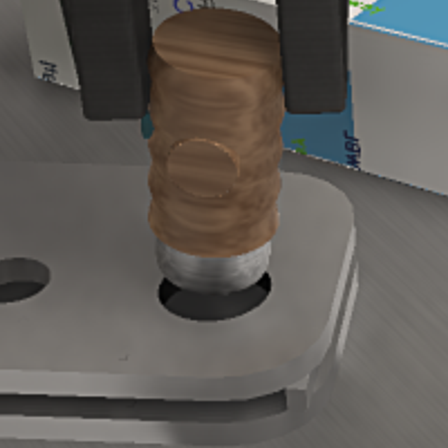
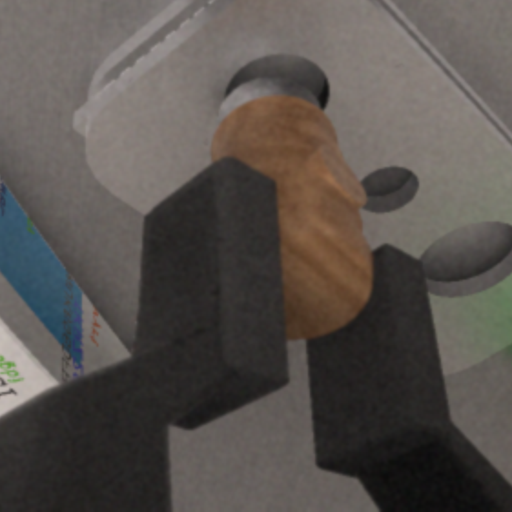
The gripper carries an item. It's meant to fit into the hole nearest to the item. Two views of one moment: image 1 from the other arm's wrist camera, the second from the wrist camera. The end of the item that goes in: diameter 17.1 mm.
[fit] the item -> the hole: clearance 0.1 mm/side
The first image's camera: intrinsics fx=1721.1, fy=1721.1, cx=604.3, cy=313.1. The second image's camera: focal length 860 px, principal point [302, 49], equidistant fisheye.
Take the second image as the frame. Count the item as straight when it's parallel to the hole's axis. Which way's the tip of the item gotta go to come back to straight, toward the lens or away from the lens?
Toward
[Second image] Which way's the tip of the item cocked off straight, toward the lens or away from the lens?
Away
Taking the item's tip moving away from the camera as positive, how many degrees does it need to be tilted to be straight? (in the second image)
-9°
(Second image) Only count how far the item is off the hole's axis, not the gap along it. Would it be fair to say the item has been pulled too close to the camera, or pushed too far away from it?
pushed
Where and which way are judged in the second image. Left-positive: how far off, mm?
2 mm
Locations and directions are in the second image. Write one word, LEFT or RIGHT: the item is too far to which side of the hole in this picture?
LEFT
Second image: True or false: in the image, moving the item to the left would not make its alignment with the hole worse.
False
